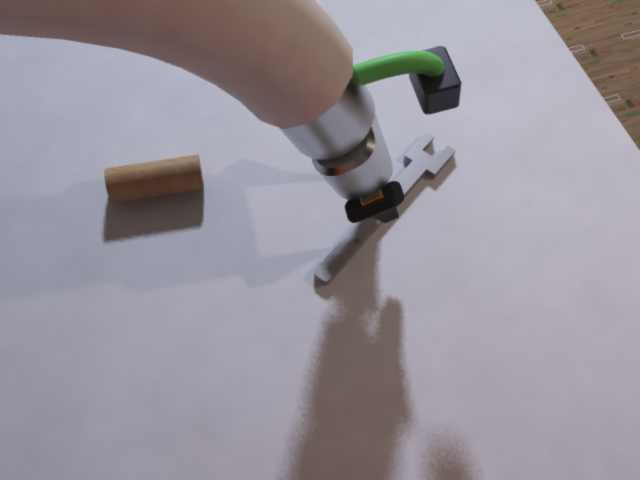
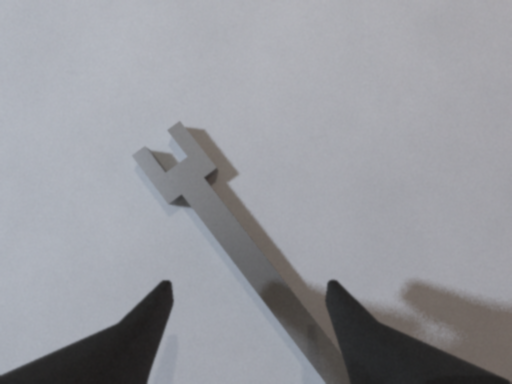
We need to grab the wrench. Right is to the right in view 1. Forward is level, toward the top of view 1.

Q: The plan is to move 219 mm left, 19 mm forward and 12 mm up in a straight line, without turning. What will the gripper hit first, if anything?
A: Nothing
